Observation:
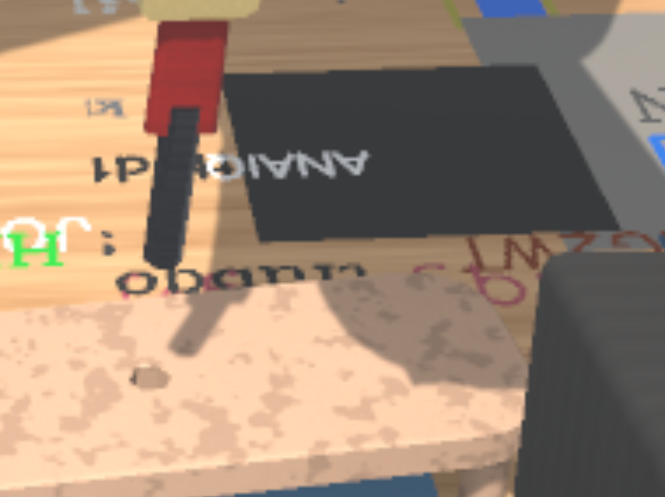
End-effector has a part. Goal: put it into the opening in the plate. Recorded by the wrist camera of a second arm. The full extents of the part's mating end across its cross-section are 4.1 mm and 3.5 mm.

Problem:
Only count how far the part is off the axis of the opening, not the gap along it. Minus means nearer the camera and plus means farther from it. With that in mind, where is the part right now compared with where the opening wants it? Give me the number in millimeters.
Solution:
-5.1 mm
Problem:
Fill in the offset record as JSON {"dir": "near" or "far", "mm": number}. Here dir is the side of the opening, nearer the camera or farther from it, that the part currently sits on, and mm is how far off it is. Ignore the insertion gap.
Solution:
{"dir": "near", "mm": 5.1}
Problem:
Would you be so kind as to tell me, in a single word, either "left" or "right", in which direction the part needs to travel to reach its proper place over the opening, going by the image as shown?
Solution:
left
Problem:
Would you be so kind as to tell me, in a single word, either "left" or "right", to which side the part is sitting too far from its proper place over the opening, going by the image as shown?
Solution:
right
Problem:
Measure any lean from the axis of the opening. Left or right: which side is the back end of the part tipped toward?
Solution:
Right
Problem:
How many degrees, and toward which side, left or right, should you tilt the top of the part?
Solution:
5 degrees, left
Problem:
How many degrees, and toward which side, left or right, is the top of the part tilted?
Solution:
5 degrees, right
